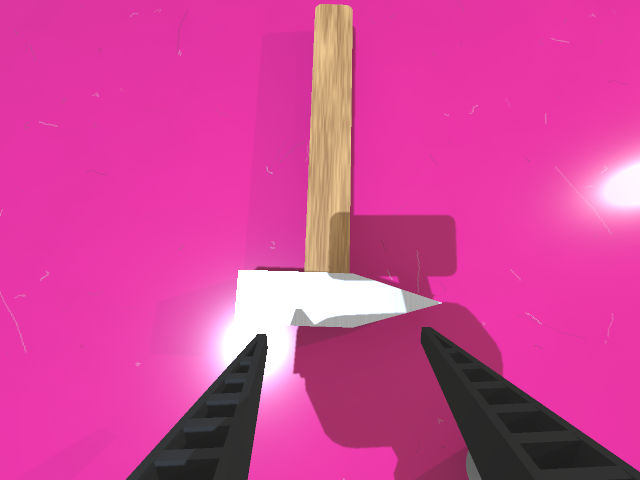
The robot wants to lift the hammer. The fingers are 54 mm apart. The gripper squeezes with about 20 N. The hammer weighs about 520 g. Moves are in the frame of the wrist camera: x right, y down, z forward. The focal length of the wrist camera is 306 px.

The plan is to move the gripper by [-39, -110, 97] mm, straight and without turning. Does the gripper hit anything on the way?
Yes.

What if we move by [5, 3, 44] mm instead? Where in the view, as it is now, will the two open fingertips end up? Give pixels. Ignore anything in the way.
[293, 317] and [402, 313]

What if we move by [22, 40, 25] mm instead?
[328, 414] and [453, 409]

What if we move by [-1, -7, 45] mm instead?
[280, 297] and [389, 293]

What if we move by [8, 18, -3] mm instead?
[288, 396] and [446, 389]

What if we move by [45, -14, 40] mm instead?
[376, 284] and [487, 280]

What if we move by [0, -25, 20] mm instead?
[275, 264] and [405, 260]

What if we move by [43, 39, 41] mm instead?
[371, 394] and [481, 389]
